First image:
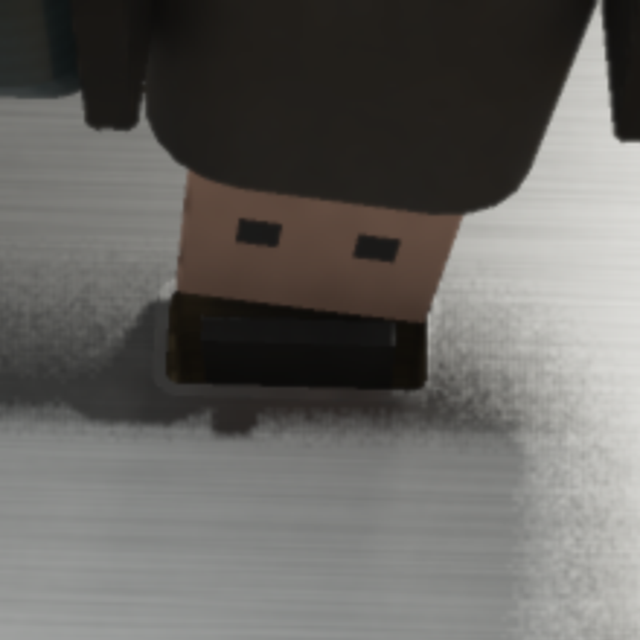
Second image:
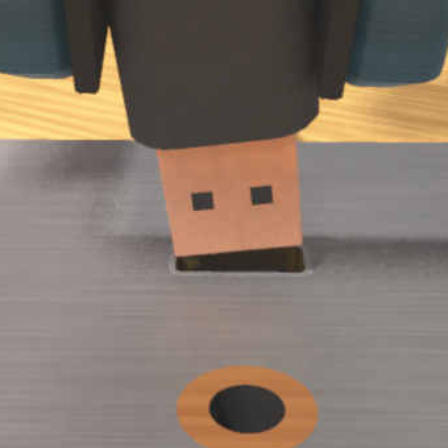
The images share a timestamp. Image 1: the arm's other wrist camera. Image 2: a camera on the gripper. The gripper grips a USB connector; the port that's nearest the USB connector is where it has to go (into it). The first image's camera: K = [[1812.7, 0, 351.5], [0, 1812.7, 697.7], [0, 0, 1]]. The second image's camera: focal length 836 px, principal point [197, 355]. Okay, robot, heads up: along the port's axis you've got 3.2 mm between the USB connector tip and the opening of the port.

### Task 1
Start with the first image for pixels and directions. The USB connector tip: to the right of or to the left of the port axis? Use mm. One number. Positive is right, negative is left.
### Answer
0

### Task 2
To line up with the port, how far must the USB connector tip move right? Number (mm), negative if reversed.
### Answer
0

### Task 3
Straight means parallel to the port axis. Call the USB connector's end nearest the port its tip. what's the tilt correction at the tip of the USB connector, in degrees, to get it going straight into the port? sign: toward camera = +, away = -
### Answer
-2°

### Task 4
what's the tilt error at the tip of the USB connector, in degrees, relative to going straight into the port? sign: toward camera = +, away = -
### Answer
+2°

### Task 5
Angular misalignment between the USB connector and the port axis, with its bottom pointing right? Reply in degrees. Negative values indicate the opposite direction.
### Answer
-8

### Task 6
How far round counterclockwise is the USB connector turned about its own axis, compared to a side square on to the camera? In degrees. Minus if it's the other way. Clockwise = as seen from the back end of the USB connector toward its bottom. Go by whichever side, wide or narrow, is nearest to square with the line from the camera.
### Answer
8

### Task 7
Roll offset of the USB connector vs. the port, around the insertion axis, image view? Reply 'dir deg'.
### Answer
cw 2

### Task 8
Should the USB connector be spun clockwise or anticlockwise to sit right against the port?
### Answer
anticlockwise

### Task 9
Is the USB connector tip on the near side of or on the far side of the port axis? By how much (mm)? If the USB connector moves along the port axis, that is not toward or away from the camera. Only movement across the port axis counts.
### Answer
2 mm to the far side

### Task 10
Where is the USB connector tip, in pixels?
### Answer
[304, 269]

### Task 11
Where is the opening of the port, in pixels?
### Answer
[297, 339]

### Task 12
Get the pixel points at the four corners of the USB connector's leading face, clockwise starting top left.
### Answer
[182, 213], [428, 246], [426, 326], [174, 294]

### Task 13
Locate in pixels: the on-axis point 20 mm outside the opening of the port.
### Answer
[293, 83]

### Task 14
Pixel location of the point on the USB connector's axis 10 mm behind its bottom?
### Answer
[334, 137]

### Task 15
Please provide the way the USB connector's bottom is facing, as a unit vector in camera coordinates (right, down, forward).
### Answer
[-0.15, 0.34, 0.93]

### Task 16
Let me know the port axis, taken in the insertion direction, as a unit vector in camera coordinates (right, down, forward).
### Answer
[-0.02, 0.31, 0.95]

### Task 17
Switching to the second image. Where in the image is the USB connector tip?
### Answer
[238, 239]

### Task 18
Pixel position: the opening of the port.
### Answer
[239, 259]

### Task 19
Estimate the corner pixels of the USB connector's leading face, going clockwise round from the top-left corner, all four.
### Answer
[177, 233], [300, 221], [303, 246], [175, 258]

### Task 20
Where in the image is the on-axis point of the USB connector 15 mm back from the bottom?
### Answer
[220, 87]

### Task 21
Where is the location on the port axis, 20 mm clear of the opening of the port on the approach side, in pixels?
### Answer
[247, 54]

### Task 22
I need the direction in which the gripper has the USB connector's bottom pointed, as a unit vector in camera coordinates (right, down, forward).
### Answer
[0.13, 0.77, 0.62]

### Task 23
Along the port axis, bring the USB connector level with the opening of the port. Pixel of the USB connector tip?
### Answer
[237, 269]

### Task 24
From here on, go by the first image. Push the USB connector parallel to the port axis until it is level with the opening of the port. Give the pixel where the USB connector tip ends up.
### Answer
[304, 304]
